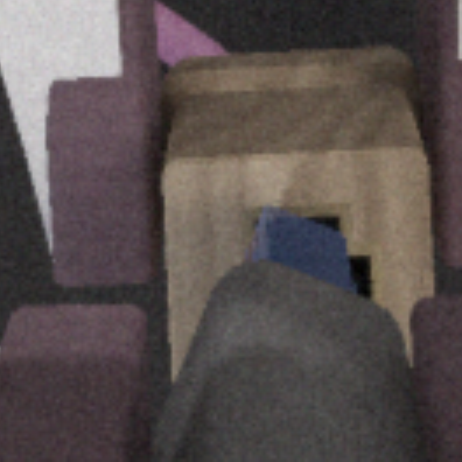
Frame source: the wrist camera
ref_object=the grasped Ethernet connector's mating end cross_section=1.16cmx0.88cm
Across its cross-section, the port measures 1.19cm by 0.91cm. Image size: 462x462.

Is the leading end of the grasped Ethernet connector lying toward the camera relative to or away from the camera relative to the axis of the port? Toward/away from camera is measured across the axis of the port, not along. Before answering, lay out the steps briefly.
Tip at (277, 286), port at (301, 291)
Gap along the axis ≈ 2.5 mm
Pushed straight in, it lands at (277, 271)
Its miss has a component of 20.8 px toward the camera
Scale that way ≈ 12.5 px/mm
Offset = 20.8 / 12.5 = 1.7 mm
So: Toward
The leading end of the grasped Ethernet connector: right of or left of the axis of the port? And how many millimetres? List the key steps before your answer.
Tip at (277, 286), port at (301, 291)
Gap along the axis ≈ 2.5 mm
Pushed straight in, it lands at (277, 271)
Its miss has a component of 22.9 px left
Scale that way ≈ 12.54 px/mm
Offset = 22.9 / 12.54 = 1.8 mm
So: 1.8 mm left
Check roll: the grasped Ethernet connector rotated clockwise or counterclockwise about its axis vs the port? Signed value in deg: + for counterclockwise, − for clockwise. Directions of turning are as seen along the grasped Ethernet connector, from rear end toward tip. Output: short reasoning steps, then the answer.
Across its tip, its midline runs from (225, 264) to (330, 307)
Matched to the port, that would run from (221, 288) to (334, 283)
So it's rolled about 25° clockwise
So: -25
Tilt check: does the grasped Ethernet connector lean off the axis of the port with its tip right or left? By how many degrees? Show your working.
Tip at (277, 286)
20 mm back along its center line: (281, 431)
If it were straight, that would be at (281, 431)
The difference has a component of 0.0 px right
At about 15.63 px/mm, that's 0.0 / 15.63 = 0.0 mm
Its rear end leans asin(0.0 / 20) = 0° that way
So: 0 deg
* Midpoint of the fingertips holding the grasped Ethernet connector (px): (281, 411)
